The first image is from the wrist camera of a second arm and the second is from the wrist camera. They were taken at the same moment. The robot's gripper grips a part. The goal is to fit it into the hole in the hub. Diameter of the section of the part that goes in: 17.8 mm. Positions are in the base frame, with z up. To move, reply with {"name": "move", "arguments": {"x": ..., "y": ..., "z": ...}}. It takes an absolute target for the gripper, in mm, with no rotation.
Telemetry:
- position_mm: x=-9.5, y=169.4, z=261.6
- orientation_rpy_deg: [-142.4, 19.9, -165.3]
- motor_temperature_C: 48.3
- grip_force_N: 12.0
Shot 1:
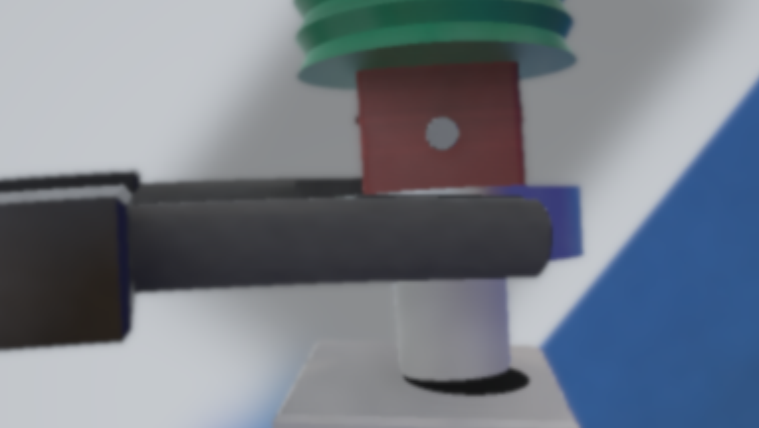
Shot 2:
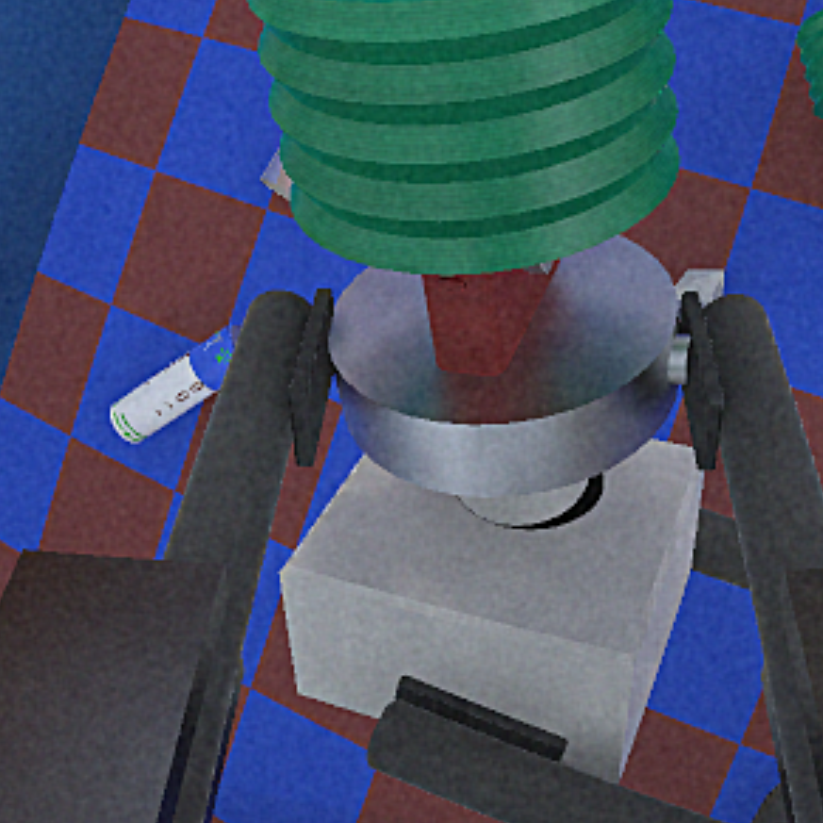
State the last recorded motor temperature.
48.3 C
